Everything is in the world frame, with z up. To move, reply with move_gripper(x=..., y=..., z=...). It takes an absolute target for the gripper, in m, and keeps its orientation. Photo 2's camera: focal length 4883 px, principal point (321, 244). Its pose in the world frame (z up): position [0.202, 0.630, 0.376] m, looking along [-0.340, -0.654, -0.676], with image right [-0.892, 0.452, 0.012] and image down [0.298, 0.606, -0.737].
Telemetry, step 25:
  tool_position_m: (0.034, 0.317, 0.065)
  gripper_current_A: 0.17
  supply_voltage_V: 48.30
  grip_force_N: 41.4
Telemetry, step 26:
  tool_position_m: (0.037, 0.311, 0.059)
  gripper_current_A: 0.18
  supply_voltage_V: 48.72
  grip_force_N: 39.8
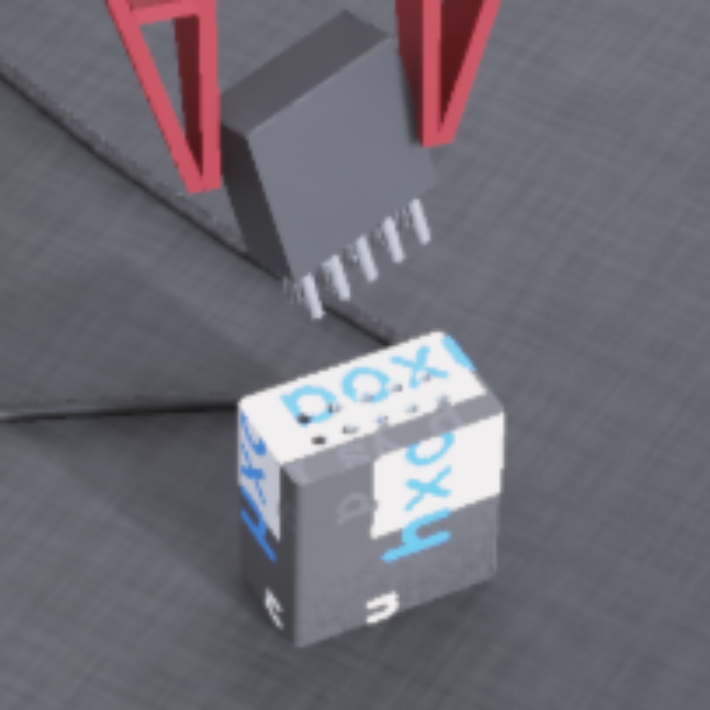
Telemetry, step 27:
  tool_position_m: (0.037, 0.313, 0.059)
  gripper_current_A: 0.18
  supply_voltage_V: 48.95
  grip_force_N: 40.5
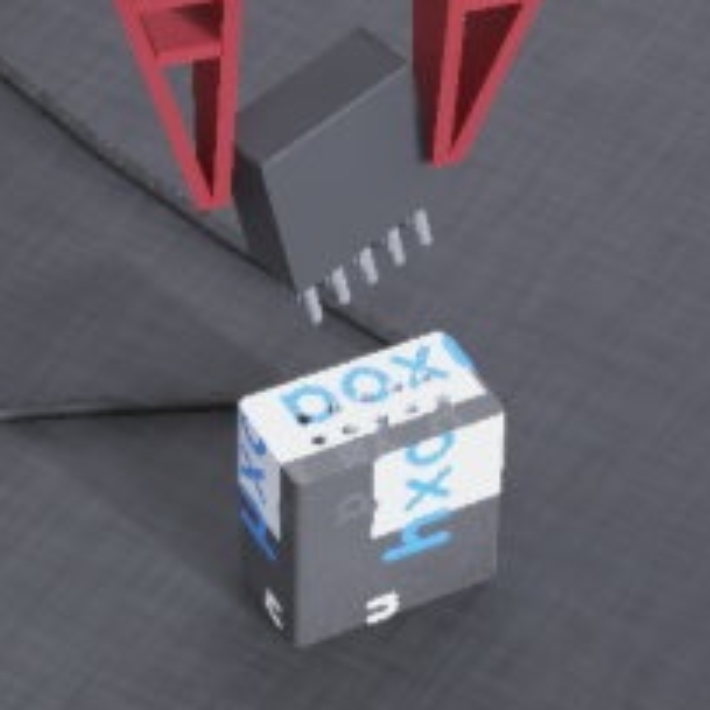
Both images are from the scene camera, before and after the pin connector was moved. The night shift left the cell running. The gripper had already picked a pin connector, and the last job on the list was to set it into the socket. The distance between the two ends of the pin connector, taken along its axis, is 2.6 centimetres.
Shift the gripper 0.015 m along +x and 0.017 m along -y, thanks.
move_gripper(x=0.052, y=0.296, z=0.059)
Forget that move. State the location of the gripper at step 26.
(0.037, 0.311, 0.059)
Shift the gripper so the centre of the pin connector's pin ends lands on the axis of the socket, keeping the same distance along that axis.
move_gripper(x=0.035, y=0.313, z=0.059)
